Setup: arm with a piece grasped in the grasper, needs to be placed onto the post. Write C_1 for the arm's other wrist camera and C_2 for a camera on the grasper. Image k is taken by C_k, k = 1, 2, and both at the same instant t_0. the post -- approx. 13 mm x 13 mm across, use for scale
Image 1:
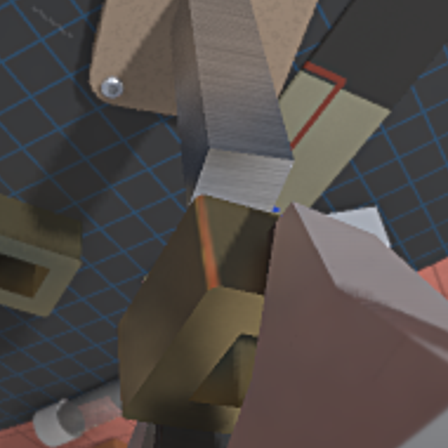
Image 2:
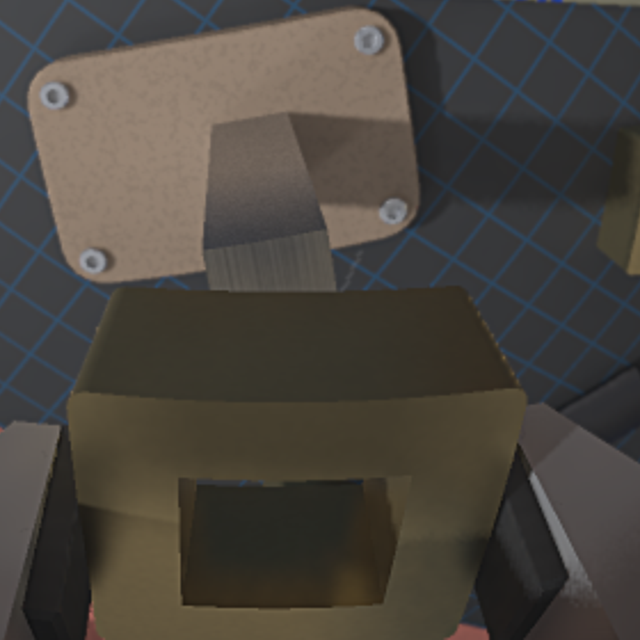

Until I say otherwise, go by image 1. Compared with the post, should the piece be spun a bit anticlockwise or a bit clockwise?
anticlockwise
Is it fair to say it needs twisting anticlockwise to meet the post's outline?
Yes
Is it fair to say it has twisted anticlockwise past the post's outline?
No
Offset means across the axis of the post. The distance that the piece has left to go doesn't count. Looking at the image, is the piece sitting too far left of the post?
Yes
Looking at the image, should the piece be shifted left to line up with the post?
No
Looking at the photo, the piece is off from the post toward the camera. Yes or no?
Yes
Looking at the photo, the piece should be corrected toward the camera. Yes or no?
No
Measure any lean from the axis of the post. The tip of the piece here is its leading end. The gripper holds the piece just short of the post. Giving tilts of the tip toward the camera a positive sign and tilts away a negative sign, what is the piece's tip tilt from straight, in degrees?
-2°
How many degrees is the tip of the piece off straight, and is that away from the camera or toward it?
2°, away from the camera
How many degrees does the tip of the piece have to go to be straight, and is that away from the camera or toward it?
2°, toward the camera
